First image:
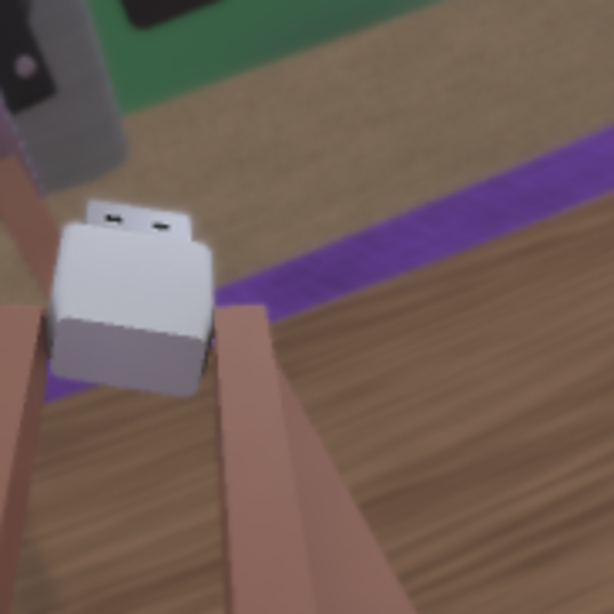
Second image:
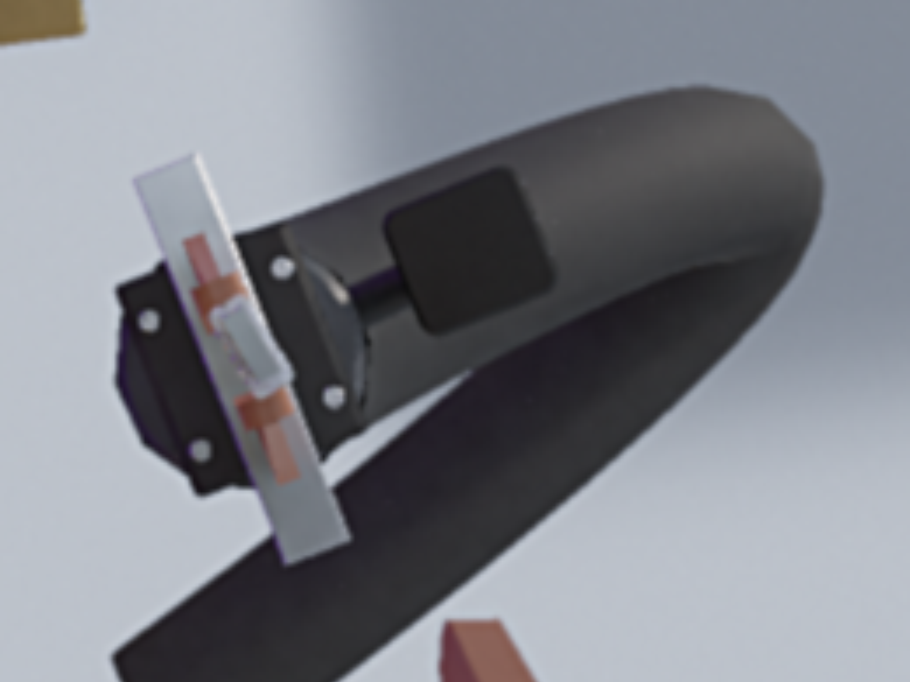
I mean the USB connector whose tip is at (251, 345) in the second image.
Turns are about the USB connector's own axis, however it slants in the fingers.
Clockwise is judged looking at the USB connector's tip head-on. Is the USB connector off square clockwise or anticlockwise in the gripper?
anticlockwise
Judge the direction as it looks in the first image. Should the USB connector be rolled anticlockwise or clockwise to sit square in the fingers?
anticlockwise
